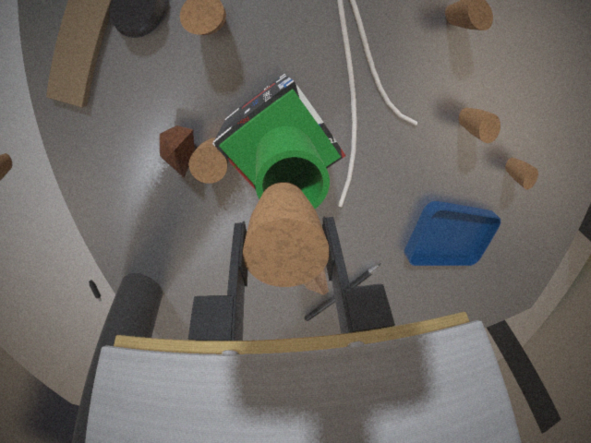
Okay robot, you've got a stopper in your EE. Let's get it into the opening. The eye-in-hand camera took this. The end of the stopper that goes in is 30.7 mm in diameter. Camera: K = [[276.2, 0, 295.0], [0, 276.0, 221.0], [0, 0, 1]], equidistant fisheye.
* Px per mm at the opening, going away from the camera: 1.7
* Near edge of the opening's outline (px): [288, 157]
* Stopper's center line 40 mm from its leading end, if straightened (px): [291, 256]
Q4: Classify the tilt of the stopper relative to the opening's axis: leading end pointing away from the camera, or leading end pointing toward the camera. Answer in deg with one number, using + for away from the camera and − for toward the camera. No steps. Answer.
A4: 3.3
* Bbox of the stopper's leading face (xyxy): [260, 182, 305, 223]
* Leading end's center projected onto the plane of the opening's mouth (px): [282, 197]
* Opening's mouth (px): [293, 185]
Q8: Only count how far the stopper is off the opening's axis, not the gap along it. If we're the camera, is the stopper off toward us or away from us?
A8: away from us
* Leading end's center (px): [283, 203]
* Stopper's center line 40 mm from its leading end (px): [286, 252]
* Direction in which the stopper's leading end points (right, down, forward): [-0.07, -0.52, 0.85]
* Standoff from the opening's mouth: 6.6 mm
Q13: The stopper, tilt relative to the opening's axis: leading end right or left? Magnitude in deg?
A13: Right, 2.2°
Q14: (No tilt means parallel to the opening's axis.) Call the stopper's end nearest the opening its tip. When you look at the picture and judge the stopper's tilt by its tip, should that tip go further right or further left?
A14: The tip should go further left.
